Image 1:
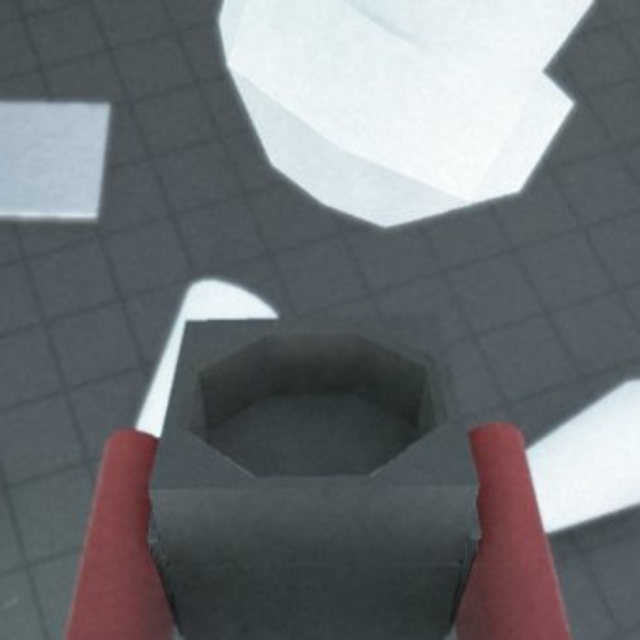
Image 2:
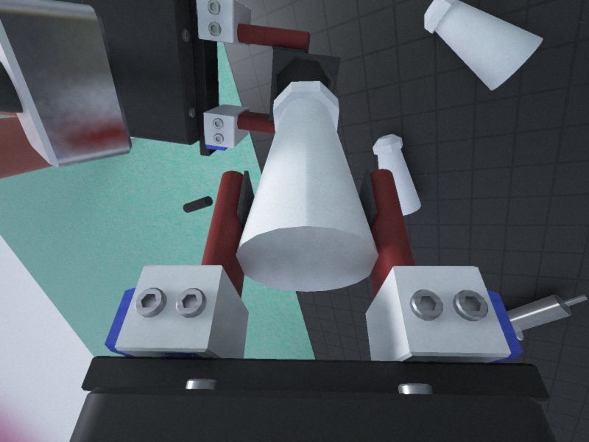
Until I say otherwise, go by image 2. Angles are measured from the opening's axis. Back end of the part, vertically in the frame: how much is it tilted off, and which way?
24°, down

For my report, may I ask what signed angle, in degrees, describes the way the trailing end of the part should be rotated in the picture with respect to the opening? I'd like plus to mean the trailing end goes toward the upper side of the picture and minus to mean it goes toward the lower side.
+24°

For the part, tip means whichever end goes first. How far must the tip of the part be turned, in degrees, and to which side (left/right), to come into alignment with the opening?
2 degrees, left

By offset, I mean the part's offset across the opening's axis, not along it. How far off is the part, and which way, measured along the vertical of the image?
3 mm toward the bottom
